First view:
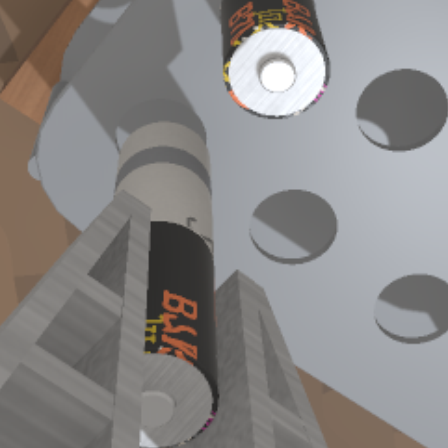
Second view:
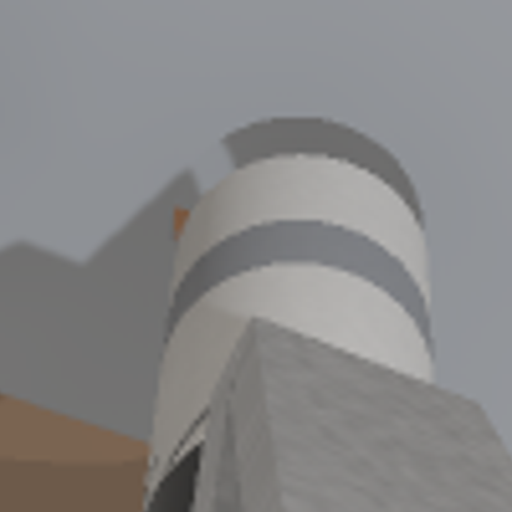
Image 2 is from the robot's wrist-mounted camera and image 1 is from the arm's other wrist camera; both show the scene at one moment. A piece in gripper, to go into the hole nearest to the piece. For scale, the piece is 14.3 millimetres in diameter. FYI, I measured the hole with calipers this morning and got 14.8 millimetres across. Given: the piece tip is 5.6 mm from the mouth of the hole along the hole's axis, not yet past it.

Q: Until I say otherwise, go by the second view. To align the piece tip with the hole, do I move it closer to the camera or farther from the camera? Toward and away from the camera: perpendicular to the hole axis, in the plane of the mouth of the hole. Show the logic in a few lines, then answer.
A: The second view: tip at [301, 264], hole at [297, 228]
The first view: tip at [164, 161], hole at [161, 139]
Let g be the gap along the axis, d the offset away from the second view's camera, and s the offset to the right in the second view
s ≈ 0.4 mm
In the second view it looks 2.0 mm out along the axis: 0.5 g + 0.87 d = 2.0
In the first view it looks 3.2 mm out along the axis: 0.49 g - 0.2 d + 0.85 s = 3.2
Solving: g = 5.5 mm, d = -0.9 mm
=> Farther

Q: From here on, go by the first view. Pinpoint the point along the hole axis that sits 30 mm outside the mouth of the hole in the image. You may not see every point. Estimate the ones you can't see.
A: [151, 252]

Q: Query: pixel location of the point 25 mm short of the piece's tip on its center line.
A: [159, 259]

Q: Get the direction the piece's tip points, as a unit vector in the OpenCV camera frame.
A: [-0.01, -0.36, 0.93]

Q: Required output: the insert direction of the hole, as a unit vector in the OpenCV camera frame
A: [0.00, -0.35, 0.94]

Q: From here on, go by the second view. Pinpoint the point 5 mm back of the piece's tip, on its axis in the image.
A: [299, 310]

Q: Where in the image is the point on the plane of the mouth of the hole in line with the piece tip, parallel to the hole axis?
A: [304, 215]

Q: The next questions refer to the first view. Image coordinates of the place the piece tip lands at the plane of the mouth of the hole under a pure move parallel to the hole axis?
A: [165, 143]

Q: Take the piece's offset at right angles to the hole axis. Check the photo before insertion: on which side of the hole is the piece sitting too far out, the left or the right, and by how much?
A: The right, 0.8 mm

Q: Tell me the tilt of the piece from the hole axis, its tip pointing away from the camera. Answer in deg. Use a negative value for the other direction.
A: 0
